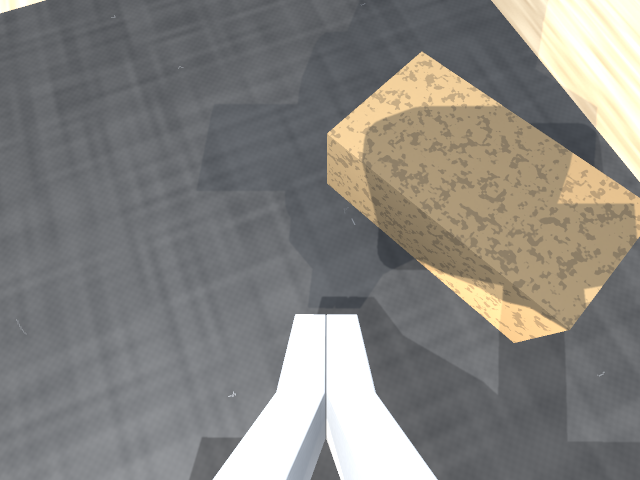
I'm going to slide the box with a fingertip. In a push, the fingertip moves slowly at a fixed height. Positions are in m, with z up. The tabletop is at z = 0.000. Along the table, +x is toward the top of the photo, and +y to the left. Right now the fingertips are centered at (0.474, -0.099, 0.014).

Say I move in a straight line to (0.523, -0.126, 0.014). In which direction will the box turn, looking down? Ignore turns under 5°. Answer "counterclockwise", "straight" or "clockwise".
clockwise
